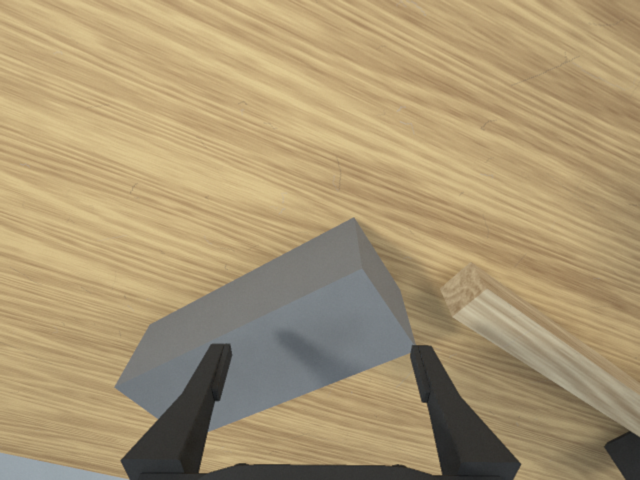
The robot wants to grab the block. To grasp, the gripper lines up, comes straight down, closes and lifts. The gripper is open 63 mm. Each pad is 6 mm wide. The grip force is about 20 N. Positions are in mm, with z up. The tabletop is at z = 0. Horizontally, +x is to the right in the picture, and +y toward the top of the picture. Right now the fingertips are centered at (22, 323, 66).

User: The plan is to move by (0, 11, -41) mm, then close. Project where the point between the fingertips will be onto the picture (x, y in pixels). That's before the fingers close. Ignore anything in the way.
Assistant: (321, 257)

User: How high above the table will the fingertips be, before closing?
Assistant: 25 mm

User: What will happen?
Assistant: It slips out as the fingers close.
